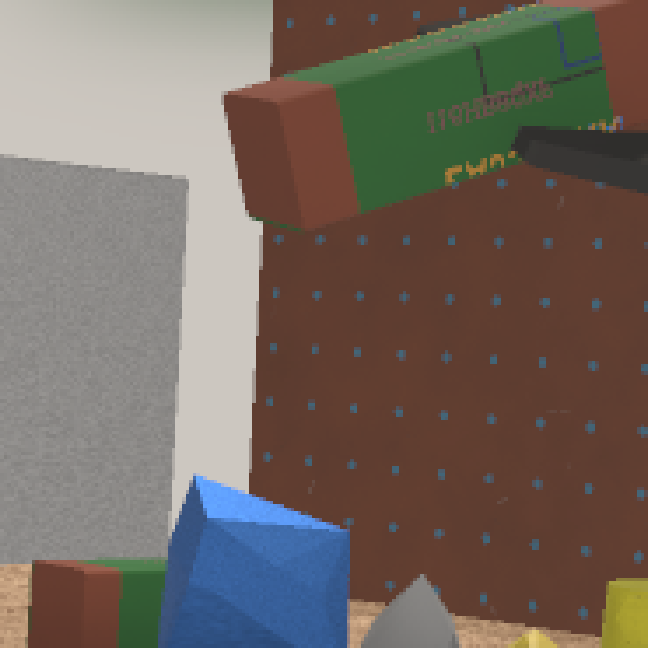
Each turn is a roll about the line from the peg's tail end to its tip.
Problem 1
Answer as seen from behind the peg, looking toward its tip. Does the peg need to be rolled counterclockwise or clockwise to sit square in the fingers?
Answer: Counterclockwise
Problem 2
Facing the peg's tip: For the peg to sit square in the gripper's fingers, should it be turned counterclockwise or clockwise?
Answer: Clockwise
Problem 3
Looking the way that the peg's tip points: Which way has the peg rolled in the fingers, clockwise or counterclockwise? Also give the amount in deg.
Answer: Clockwise, 28.8 degrees
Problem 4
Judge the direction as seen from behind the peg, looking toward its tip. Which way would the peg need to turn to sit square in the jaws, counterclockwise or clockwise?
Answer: Counterclockwise
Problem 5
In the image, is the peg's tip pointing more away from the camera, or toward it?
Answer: Toward
